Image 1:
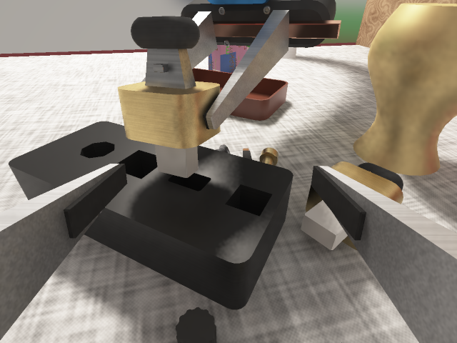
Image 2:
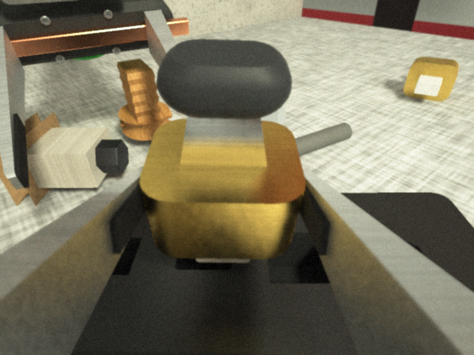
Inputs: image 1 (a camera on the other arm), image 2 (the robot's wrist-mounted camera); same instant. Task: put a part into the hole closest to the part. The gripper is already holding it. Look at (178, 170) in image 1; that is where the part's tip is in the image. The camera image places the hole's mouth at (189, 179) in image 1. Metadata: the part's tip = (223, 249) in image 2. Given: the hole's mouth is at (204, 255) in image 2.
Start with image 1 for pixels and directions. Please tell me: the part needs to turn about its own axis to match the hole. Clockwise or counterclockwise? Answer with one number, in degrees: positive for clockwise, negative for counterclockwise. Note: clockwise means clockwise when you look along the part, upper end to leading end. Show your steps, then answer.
Across its leading end, its midline runs from (164, 167) to (192, 173)
Matched to the hole, that would run from (165, 167) to (192, 174)
So it's rolled about 2° counterclockwise
Answer: 2

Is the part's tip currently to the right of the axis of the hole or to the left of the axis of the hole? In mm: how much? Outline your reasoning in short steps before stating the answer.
Leading end at (178, 170), hole at (189, 179)
Gap along the axis ≈ 3.8 mm
Pushed straight in, it lands at (179, 175)
Its miss has a component of 10.2 px left
Scale that way ≈ 1.76 px/mm
Offset = 10.2 / 1.76 = 5.8 mm
Answer: 5.8 mm left

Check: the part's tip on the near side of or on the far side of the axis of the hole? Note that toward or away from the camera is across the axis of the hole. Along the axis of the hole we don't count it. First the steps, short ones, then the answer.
Image 1: leading end at (178, 170), hole at (189, 179)
Image 2: leading end at (223, 249), hole at (204, 255)
Let g be the gap along the axis, d the offset away from image 1's camera, and s the offset to the right in image 1
s ≈ -5.8 mm
In image 1 it looks 5.7 mm out along the axis: 0.81 g + 0.58 d + 0.01 s = 5.7
In image 2 it looks 1.2 mm out along the axis: 0.65 g - 0.68 d - 0.34 s = 1.2
Solving: g = 3.7 mm, d = 4.7 mm
Answer: Far side

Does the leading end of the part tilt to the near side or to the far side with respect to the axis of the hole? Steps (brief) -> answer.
If it were straight, the part would be seen about 56° from end-on
It's seen about 64° from end-on
Its upper end leans 64 - 56 = 8° to the far side, so its leading end points to the near side
Answer: Near side
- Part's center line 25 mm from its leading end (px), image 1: (174, 128)
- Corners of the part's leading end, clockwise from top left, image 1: (158, 171), (170, 163), (198, 169), (187, 178)
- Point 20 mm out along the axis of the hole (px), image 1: (186, 148)
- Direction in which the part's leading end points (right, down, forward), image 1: [0.00, 0.89, 0.45]
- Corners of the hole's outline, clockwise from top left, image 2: (180, 242), (233, 242), (231, 270), (174, 269)
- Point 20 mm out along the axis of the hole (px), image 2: (200, 218)
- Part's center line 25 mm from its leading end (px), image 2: (223, 205)
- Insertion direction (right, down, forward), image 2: [0.03, 0.81, 0.58]
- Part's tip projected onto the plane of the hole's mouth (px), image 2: (223, 255)
